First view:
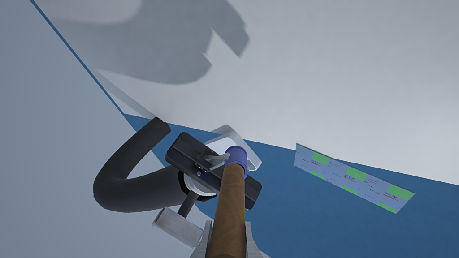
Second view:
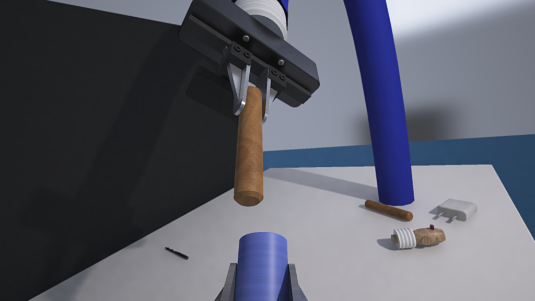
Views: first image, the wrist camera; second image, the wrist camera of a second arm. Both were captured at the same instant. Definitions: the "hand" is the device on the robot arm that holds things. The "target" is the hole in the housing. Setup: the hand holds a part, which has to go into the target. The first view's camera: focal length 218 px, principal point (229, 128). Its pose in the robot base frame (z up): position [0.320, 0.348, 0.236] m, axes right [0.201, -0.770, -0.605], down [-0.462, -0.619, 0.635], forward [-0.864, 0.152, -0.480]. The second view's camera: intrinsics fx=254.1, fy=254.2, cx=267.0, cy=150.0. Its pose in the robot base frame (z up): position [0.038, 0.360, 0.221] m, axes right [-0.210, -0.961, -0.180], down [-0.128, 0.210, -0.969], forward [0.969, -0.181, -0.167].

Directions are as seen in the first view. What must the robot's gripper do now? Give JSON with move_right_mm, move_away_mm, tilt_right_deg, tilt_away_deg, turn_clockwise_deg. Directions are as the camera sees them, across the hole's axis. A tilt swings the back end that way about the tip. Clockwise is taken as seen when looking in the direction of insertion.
{"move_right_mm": 1.7, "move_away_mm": 11.3, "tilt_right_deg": 2, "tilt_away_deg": 1, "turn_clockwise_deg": 0}
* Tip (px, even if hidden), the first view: (233, 171)
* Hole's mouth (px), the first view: (236, 171)
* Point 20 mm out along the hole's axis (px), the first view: (236, 183)
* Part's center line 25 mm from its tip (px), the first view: (232, 188)
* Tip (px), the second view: (248, 201)
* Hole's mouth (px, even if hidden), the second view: (263, 240)
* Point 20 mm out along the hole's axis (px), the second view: (264, 199)
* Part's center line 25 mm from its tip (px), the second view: (249, 162)
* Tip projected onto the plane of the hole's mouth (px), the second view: (245, 247)
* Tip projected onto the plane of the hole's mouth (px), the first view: (233, 159)
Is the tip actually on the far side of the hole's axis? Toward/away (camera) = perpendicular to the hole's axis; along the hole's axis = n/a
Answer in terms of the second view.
Yes
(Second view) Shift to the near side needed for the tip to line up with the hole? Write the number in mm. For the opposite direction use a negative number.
+8.5
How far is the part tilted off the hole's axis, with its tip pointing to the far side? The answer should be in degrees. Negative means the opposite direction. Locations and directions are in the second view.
+1
